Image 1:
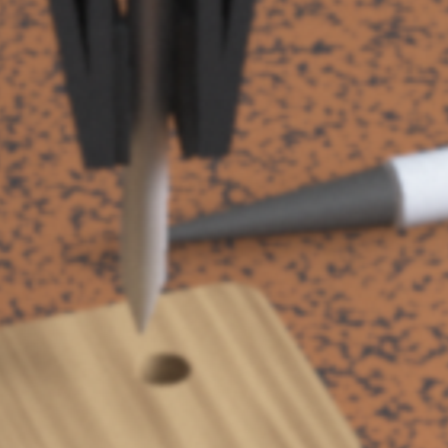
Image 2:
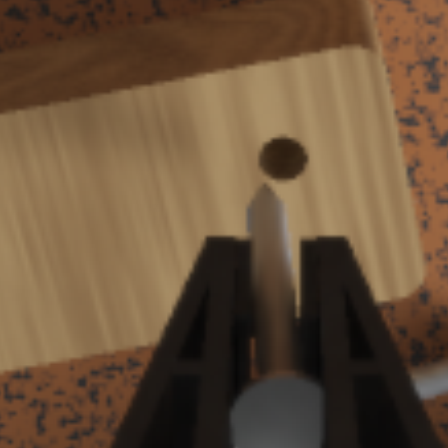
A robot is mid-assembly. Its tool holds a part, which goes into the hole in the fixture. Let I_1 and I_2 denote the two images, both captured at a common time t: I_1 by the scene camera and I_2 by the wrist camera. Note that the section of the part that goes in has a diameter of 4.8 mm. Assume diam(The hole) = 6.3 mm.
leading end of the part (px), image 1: (140, 332)
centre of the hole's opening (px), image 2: (283, 159)
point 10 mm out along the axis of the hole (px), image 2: (285, 194)
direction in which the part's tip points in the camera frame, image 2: [-0.03, -0.33, 0.94]
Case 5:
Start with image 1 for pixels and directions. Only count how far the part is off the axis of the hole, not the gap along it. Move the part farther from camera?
Yes
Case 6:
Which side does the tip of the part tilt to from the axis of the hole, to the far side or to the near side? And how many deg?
1° to the far side
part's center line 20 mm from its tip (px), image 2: (271, 266)
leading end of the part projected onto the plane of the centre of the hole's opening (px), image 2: (263, 165)
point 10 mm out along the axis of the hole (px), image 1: (162, 292)
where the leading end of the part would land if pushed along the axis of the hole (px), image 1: (140, 375)
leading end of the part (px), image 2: (264, 184)
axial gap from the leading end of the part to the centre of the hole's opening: 5.6 mm
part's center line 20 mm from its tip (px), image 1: (144, 175)
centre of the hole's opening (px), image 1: (162, 369)
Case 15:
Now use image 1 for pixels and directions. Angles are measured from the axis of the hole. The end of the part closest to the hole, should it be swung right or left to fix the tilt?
It should be swung right.
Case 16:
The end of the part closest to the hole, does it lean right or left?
It leans left.
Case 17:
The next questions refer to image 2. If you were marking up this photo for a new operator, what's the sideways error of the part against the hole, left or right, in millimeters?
Left, 2.5 mm
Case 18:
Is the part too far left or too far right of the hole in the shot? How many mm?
Left, 2.5 mm
